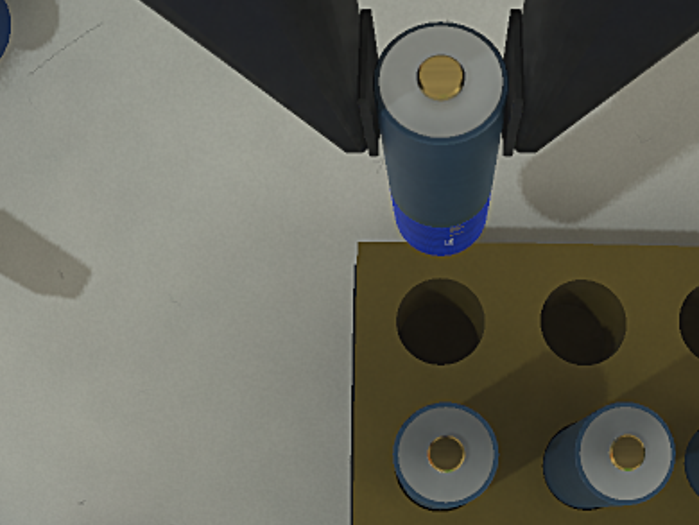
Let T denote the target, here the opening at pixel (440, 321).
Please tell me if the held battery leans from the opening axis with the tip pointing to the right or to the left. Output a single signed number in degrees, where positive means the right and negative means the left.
1
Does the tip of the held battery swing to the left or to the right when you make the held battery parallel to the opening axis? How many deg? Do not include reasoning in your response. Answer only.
left, 1°
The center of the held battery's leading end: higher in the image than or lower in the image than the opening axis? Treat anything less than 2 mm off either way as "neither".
higher
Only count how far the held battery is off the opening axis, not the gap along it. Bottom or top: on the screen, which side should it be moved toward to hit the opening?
bottom
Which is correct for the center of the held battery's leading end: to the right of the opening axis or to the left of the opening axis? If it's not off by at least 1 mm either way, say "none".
none
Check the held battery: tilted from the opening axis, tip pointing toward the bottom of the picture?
no
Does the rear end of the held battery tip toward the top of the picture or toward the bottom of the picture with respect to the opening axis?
down
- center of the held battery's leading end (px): (440,211)
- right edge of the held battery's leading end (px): (486,212)
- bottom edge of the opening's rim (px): (440,365)
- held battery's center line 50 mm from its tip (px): (440,80)
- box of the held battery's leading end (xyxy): [395, 168, 486, 256]
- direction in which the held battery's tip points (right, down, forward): [0.00, 0.15, 0.99]
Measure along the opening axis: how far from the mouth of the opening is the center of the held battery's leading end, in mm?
Hard to tell when looking along the axis: roughly 5 to 22 mm. A side view would help.
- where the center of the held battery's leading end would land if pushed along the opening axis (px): (438,245)
